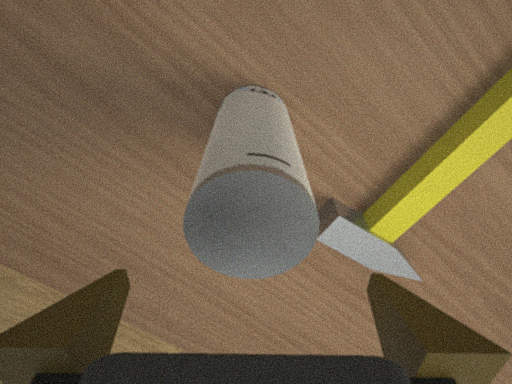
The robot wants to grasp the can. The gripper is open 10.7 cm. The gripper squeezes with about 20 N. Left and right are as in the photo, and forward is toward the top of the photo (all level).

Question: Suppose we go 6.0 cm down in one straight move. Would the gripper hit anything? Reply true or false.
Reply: true
